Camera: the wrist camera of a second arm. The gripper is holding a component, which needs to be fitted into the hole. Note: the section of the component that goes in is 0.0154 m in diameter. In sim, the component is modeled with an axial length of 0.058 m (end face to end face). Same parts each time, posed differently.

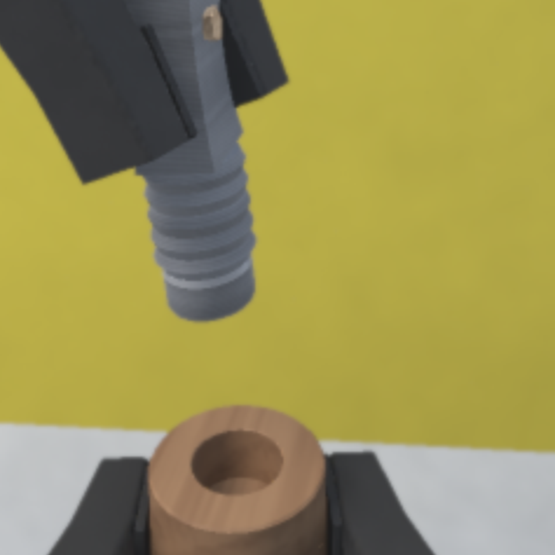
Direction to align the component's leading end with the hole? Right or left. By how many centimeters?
0.36 cm right
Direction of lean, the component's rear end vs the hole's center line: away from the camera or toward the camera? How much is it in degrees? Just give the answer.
4° toward
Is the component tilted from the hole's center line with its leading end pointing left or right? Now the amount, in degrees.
6° right

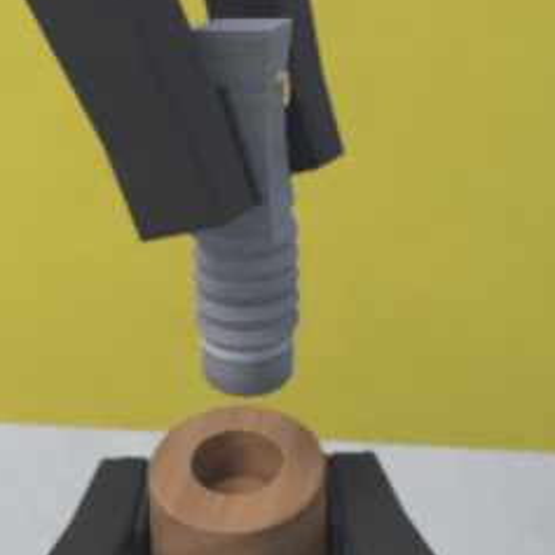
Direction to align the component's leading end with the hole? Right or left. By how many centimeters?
0.22 cm left
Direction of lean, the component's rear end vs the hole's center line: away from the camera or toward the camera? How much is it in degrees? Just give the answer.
0°
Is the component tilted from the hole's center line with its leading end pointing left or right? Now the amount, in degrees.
0°

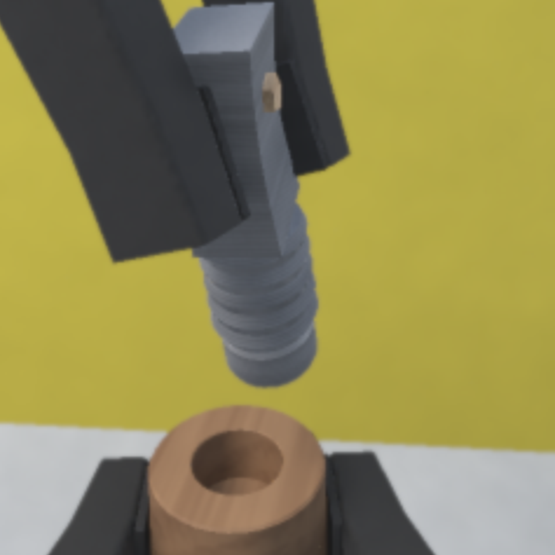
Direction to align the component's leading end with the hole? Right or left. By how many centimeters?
0.63 cm left
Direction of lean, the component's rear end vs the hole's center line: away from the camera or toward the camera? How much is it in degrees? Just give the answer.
14° toward
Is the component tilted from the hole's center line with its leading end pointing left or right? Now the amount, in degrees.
7° right

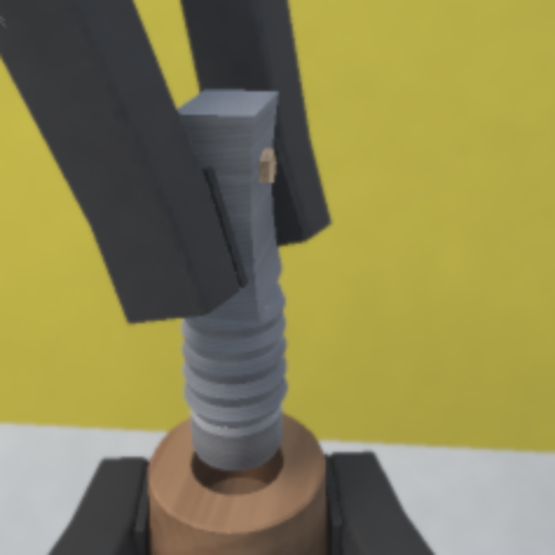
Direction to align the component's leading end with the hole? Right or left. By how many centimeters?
0.01 cm left
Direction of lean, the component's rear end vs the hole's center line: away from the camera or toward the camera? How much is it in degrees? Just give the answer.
0°
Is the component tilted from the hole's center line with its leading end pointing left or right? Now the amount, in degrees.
0°

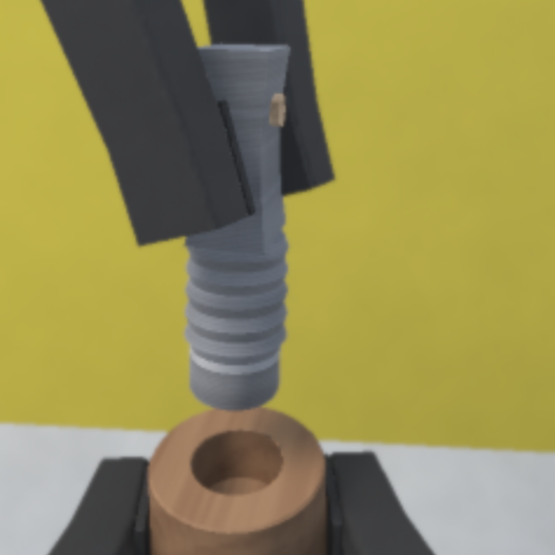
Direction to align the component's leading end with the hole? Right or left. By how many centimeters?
0.02 cm right
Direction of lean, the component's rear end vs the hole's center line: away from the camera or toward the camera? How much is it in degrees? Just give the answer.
5° away
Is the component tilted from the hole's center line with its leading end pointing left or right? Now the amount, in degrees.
3° left

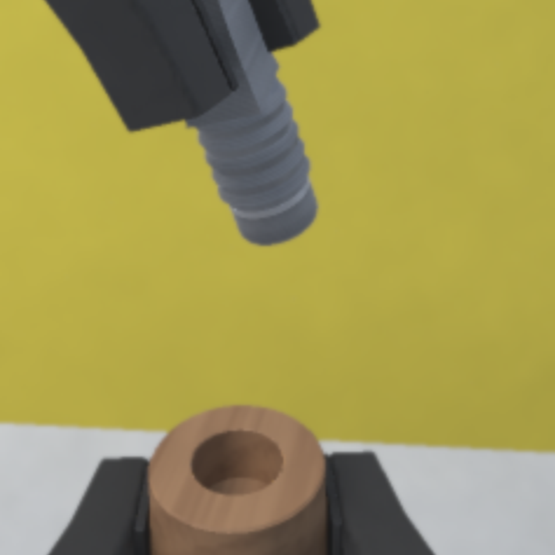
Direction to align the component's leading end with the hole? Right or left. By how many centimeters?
0.84 cm left
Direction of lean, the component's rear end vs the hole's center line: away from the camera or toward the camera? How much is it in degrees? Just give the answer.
12° toward
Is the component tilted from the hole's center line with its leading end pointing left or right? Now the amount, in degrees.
16° right

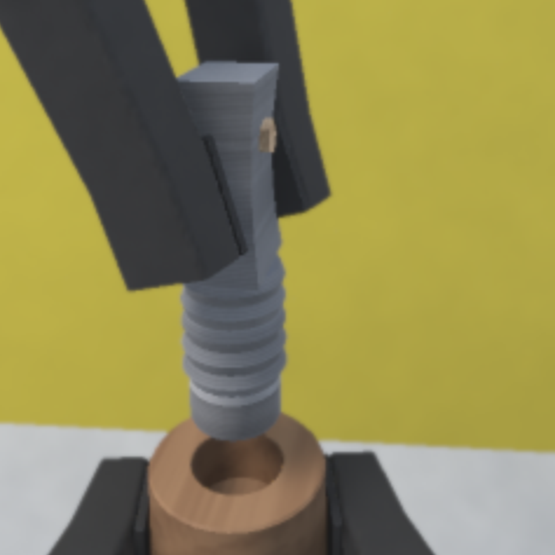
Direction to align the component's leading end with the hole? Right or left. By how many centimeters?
0.00 cm
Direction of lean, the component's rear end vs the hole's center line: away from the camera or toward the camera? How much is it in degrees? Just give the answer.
0°
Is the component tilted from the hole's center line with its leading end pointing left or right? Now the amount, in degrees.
0°

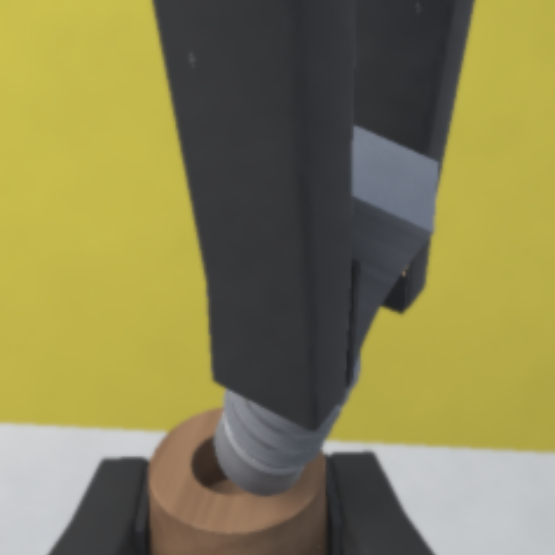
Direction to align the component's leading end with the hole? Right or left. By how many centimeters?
0.34 cm left
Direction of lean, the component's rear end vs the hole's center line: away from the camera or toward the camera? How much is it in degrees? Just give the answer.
19° toward
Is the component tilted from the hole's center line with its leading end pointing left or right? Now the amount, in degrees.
19° left
